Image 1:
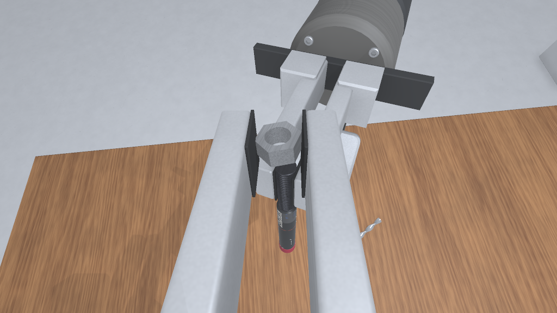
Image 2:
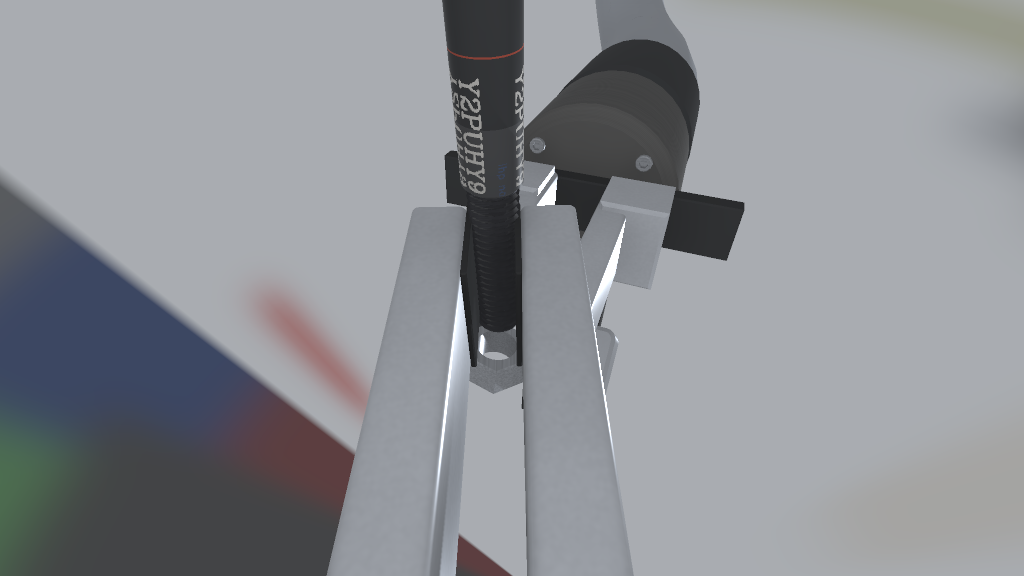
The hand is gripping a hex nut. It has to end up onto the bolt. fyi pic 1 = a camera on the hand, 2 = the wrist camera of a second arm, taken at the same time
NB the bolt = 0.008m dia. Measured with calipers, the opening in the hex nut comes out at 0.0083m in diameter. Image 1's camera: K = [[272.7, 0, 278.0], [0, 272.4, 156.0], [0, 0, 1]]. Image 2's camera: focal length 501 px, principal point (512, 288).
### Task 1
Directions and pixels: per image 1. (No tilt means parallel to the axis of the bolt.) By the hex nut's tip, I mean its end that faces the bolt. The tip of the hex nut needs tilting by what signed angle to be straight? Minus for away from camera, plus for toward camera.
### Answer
-6°
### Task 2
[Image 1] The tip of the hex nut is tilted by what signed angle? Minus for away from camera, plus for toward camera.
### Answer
+6°
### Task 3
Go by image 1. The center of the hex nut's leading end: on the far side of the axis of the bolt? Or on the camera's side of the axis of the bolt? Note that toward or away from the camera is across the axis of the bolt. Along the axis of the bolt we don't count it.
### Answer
camera's side
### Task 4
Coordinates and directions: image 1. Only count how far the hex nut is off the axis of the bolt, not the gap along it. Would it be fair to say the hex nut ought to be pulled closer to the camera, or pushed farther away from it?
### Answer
pushed
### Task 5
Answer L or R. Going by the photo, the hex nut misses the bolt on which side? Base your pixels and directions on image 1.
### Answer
L
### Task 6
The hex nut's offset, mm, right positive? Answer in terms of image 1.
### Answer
-2 mm
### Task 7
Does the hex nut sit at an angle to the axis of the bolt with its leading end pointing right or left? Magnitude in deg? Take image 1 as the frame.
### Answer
right, 5 deg
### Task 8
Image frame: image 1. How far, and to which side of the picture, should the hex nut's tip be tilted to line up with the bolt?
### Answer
5° to the left
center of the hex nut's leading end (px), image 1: (280, 151)
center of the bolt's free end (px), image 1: (286, 166)
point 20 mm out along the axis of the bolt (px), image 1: (285, 128)
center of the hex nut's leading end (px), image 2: (497, 344)
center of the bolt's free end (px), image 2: (499, 317)
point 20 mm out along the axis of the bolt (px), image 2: (502, 379)
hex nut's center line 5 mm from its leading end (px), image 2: (495, 360)
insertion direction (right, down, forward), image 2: [-0.02, -0.71, -0.70]
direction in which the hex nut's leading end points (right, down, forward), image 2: [0.10, -0.76, -0.65]
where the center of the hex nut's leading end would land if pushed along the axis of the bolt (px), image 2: (494, 306)
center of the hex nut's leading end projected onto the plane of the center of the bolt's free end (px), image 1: (281, 171)
